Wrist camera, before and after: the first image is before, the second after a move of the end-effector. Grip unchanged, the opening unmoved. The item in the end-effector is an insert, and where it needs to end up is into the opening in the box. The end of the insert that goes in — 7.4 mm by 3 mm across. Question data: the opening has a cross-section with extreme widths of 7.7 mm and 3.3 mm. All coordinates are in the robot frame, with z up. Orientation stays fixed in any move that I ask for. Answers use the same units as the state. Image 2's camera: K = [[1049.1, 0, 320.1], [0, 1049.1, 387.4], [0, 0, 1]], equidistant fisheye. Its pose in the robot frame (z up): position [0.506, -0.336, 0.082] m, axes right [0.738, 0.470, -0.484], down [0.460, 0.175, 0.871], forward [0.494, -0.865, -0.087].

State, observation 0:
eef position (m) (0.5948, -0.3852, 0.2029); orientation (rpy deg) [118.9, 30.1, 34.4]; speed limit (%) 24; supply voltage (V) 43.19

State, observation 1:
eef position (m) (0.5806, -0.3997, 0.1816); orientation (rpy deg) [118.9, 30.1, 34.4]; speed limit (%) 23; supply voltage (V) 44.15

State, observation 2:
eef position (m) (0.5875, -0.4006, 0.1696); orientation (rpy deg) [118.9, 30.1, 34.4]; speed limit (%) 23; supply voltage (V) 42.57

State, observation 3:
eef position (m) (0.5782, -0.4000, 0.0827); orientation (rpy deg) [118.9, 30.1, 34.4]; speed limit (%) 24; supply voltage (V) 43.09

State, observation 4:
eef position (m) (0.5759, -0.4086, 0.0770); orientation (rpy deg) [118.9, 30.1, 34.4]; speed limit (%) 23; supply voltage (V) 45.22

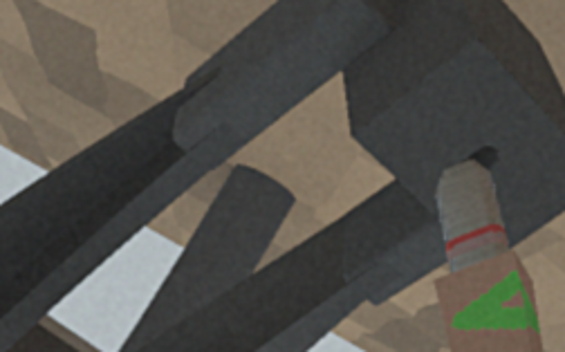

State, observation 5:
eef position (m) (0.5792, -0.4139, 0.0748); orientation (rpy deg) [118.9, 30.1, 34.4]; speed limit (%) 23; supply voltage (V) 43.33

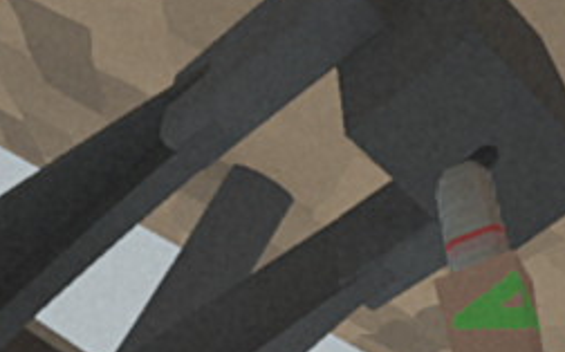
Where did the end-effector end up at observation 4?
(0.5759, -0.4086, 0.0770)

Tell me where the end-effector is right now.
(0.5792, -0.4139, 0.0748)

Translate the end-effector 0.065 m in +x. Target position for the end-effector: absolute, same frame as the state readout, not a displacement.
(0.6442, -0.4139, 0.0748)
